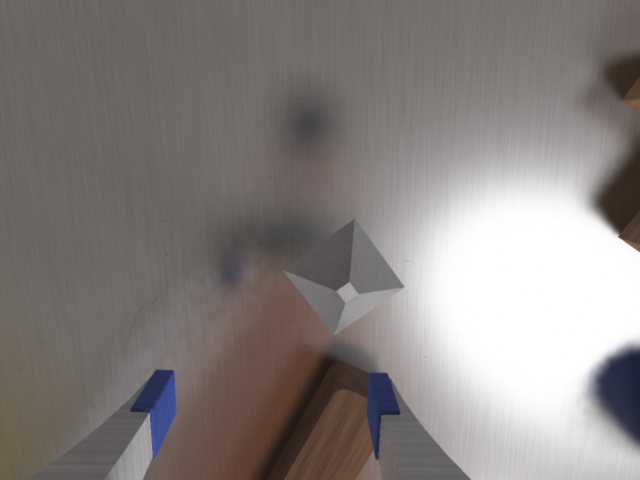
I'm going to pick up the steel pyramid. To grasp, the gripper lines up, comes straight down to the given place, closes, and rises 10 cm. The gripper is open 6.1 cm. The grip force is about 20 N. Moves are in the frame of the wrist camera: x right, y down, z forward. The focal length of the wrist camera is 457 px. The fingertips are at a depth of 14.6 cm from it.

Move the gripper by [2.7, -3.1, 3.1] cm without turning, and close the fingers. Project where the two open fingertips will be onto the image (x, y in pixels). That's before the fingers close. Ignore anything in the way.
[272, 285] and [430, 288]

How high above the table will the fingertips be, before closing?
2.0 cm

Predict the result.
The fingers miss it, and close on air.
